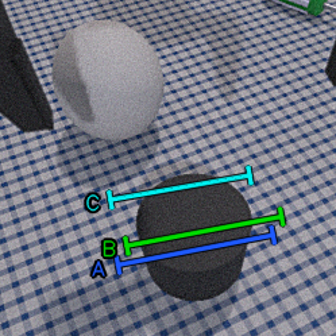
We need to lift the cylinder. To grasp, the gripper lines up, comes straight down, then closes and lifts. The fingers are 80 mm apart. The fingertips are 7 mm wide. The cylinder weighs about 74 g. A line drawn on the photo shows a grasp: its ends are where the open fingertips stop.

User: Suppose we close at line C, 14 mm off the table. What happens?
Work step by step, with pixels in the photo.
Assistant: Open fingertips: (110, 199) and (249, 175)
Way in: clear.
Between the pads: nothing. They close 6 mm to the side of it.
Answer: The fingers miss it, and close on air.
